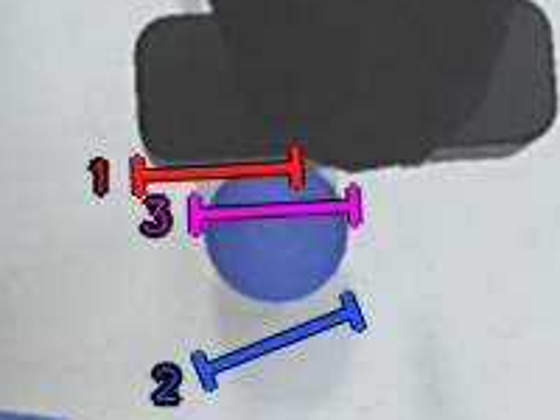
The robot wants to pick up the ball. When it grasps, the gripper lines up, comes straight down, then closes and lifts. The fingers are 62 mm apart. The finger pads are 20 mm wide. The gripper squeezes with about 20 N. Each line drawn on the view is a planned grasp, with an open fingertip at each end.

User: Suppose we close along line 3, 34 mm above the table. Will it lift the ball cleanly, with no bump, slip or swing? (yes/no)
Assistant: yes
